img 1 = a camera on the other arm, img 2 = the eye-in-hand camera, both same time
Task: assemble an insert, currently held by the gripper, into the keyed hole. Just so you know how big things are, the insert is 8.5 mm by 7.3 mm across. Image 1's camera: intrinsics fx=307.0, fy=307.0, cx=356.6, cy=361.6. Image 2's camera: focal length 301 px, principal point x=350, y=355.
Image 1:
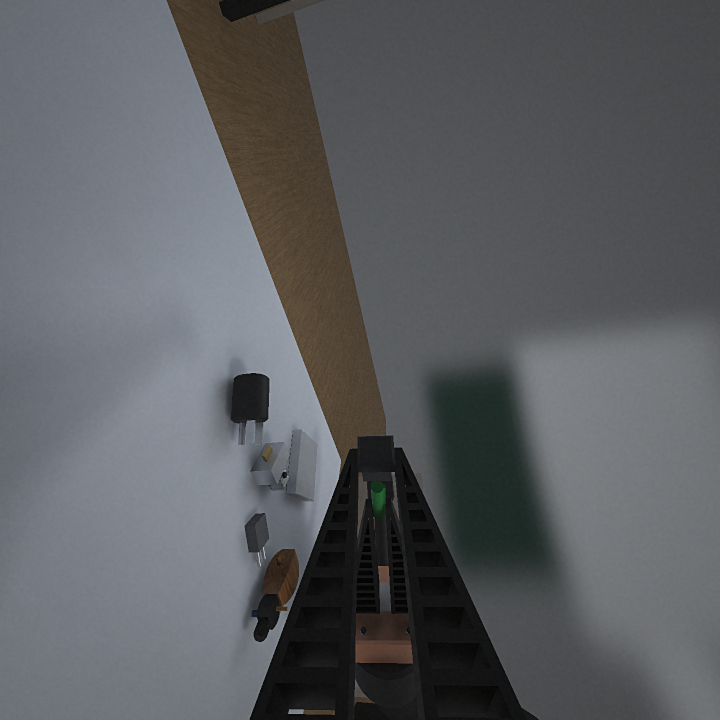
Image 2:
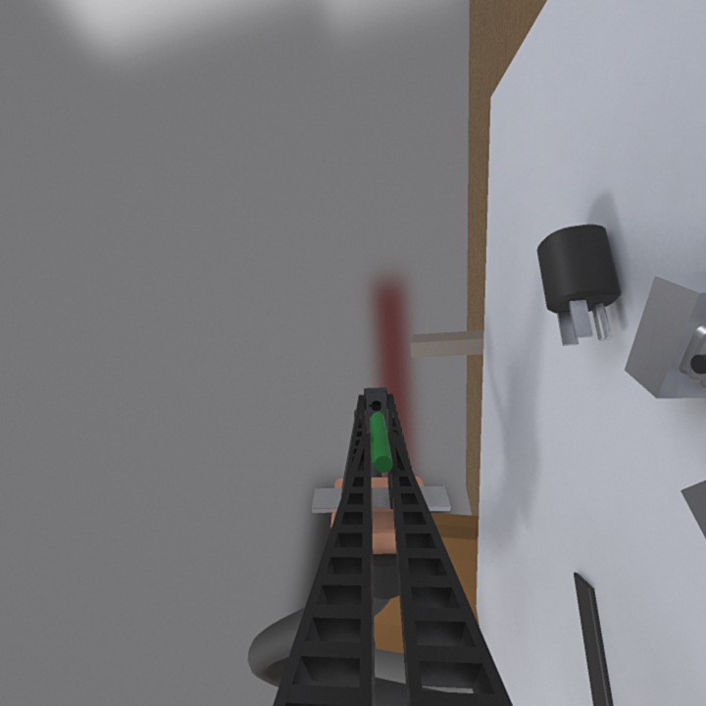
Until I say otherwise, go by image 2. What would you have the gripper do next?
It's lined up and straight, so push it straight in.
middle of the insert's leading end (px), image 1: x=377, y=486
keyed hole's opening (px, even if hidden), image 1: x=376, y=469
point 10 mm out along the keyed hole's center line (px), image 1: x=376, y=476
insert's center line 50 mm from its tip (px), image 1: x=378, y=511
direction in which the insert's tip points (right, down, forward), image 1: [-0.06, -0.65, -0.76]
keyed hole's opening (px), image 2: x=376, y=405
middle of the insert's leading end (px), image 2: x=378, y=417
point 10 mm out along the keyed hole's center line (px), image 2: x=377, y=410
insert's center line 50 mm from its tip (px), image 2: x=382, y=456
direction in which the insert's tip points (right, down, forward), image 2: [0.05, -0.12, 0.99]
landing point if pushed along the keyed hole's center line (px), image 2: x=376, y=405
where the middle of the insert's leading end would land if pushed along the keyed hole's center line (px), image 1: x=376, y=469
